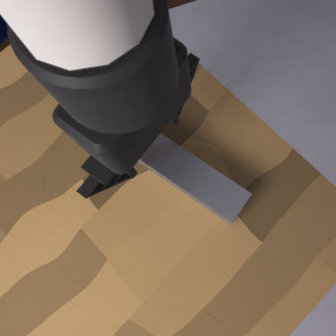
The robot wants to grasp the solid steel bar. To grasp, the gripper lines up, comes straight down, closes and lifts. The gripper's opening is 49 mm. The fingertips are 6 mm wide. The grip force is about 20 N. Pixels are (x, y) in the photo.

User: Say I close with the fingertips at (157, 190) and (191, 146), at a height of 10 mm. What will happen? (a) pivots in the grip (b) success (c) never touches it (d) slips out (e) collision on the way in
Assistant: b
